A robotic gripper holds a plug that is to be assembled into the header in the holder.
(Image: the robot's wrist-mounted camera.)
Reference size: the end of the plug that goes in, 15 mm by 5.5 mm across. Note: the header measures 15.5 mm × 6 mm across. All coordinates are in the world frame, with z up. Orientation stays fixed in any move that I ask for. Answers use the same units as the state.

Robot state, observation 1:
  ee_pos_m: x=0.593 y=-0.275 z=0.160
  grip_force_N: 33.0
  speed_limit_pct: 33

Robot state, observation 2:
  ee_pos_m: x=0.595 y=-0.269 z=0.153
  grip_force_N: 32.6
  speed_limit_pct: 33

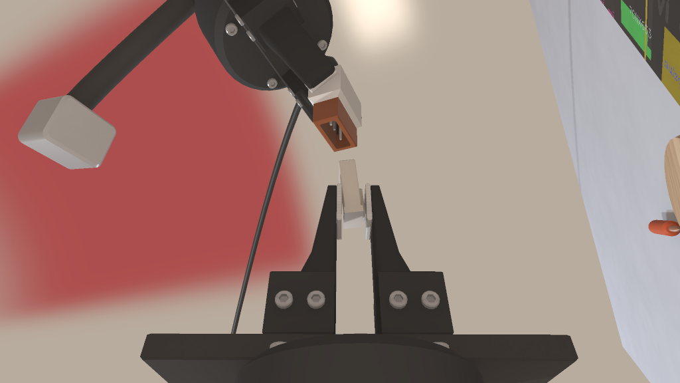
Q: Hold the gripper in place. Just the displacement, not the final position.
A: x=0.000 y=0.000 z=0.000
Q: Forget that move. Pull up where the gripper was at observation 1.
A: x=0.593 y=-0.275 z=0.160
